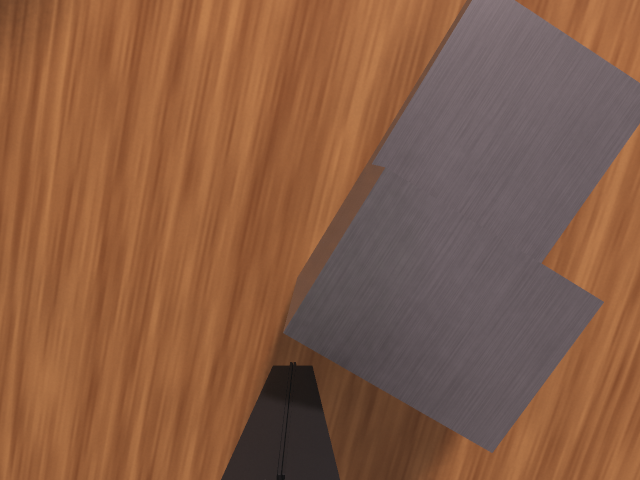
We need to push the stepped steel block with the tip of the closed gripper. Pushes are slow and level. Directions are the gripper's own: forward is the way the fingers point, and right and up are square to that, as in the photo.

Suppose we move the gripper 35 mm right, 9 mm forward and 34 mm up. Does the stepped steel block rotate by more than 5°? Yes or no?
No
